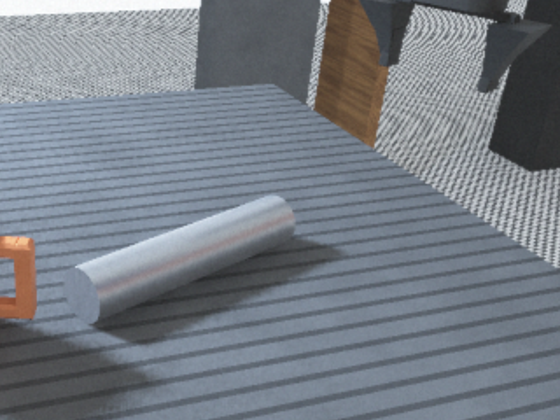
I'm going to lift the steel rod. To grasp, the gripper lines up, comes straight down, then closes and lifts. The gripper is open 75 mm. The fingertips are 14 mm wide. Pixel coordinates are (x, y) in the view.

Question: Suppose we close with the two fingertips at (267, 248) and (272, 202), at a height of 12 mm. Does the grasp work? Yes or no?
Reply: No
